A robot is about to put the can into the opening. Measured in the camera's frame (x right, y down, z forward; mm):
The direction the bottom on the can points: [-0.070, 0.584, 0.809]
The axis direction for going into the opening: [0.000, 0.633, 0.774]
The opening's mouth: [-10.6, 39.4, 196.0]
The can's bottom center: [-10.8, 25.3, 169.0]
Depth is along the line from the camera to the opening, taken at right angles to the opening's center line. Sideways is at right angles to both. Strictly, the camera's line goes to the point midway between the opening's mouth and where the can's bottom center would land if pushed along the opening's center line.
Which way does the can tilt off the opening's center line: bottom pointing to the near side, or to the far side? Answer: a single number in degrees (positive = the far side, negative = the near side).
4

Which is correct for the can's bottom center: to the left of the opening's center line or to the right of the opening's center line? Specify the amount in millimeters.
Left, 1 mm

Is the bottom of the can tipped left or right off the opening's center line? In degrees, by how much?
Left, 4 degrees

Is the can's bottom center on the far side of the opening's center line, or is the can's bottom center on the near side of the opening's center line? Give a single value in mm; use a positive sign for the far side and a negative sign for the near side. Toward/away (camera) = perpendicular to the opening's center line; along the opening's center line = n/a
-6
